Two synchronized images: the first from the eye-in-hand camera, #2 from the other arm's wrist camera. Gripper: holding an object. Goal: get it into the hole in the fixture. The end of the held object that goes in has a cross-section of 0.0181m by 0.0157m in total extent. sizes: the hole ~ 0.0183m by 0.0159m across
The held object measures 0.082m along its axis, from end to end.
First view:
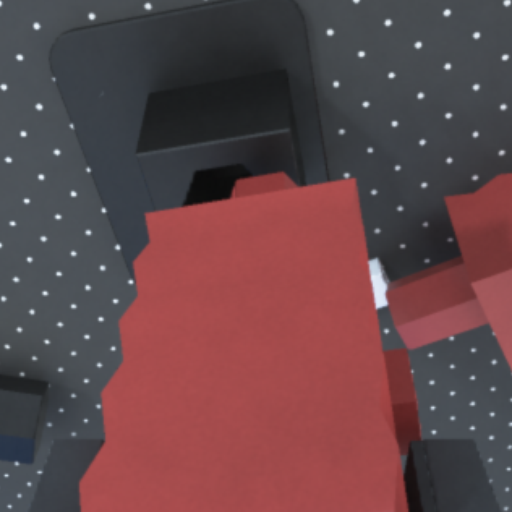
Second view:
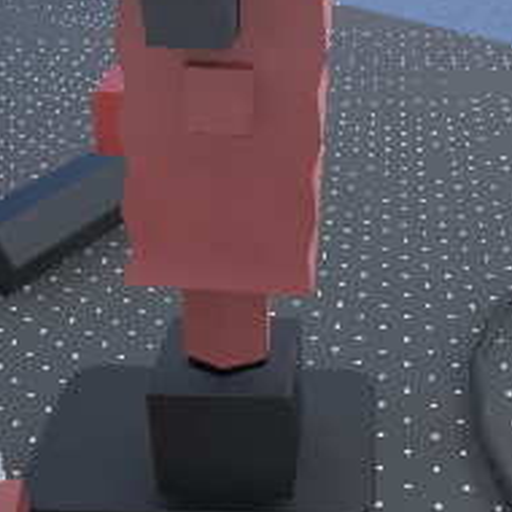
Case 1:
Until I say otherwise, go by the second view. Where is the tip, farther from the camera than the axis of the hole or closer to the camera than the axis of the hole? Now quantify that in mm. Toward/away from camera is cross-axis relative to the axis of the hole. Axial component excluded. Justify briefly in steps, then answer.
The second view: tip at x=227, y=345, hole at x=227, y=352
The first view: tip at x=268, y=208, hole at x=226, y=200
Let g be the gap along the axis, d the offset away from the second view's camera, and s the offset to the right in the second view
s ≈ 0.2 mm
In the second view it looks 1.5 mm out along the axis: 0.85 g + 0.52 d = 1.5
In the first view it looks 8.1 mm across the axis (right is positive): -0.92 d - 0.4 s = 8.1
Solving: g = 7.2 mm, d = -8.9 mm
Answer: closer, 8.9 mm
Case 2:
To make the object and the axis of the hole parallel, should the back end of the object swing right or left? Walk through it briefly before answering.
Tip at x=227, y=345
50 mm back along its center line: x=231, y=89
If it were straight, that would be at x=210, y=89
The difference has a component of 20.8 px right
At about 5.97 px/mm, that's 20.8 / 5.97 = 3.5 mm
Its back end leans asin(3.5 / 50) = 4° that way, so its tip points left
Answer: left
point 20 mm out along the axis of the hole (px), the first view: x=223, y=264
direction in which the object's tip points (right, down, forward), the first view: [0.03, -0.60, 0.80]
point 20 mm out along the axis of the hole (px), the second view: x=221, y=264
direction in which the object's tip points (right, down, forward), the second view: [-0.05, 0.85, 0.52]
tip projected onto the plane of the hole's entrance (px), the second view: x=229, y=376
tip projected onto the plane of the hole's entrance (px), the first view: x=267, y=187
